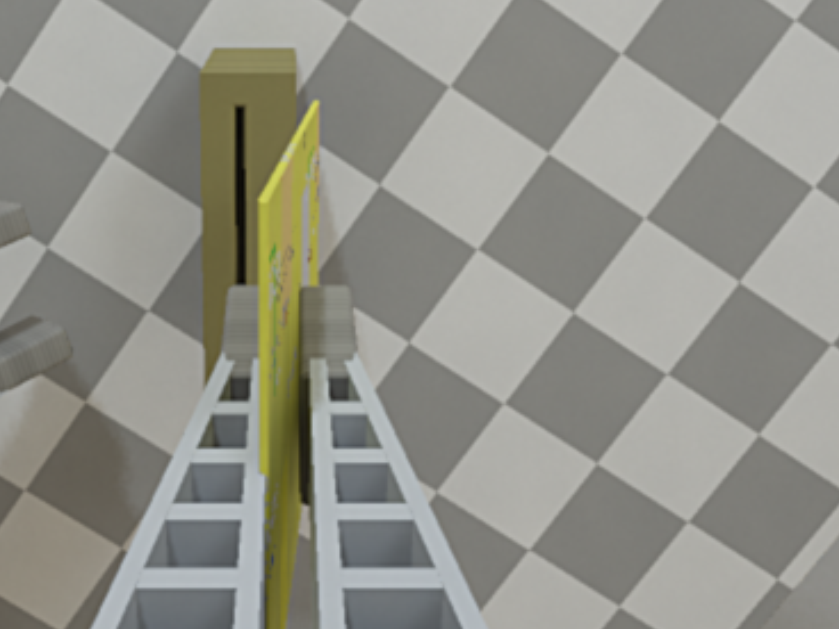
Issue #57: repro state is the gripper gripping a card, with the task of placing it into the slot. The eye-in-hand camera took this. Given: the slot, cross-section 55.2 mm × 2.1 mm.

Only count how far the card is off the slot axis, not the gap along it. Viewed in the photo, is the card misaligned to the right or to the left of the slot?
Right
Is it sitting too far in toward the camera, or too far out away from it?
Too far in toward the camera
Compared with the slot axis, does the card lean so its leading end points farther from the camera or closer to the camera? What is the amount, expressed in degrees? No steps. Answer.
Farther, 5°
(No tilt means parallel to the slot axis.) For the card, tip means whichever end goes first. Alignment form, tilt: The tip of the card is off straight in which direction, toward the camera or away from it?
The tip is off straight by 5° away from the camera.
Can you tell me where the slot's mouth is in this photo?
(240, 241)
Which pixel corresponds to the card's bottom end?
(316, 248)
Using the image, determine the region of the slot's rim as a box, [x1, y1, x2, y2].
[234, 107, 247, 369]
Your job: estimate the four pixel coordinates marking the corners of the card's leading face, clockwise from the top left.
(314, 108), (319, 108), (317, 386), (312, 386)
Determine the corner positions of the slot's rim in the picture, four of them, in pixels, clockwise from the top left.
(234, 107), (245, 107), (247, 369), (236, 369)
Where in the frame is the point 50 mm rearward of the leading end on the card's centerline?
(294, 348)
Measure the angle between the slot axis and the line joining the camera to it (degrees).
19°
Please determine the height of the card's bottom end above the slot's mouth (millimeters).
18 mm
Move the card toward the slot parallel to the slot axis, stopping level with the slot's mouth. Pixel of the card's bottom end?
(313, 217)
